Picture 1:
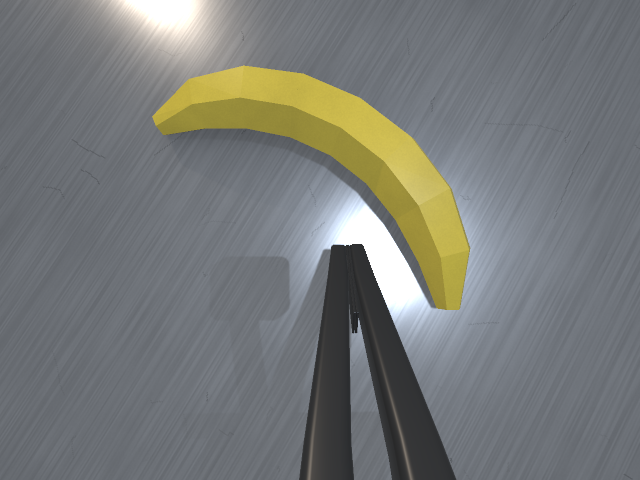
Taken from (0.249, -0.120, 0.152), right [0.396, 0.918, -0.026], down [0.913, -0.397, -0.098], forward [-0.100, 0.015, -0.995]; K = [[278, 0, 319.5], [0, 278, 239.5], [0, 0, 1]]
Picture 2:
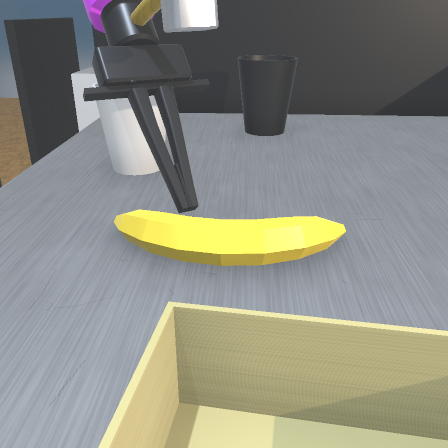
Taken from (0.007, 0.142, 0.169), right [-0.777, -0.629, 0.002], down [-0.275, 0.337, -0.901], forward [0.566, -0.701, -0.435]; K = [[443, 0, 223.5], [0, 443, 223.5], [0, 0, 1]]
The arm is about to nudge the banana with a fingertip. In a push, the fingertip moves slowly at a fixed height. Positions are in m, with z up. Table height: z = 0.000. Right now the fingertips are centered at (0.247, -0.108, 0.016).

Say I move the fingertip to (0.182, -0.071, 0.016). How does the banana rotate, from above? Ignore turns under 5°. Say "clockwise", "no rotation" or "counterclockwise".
counterclockwise

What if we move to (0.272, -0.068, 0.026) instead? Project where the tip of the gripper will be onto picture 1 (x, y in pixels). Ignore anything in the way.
(452, 268)
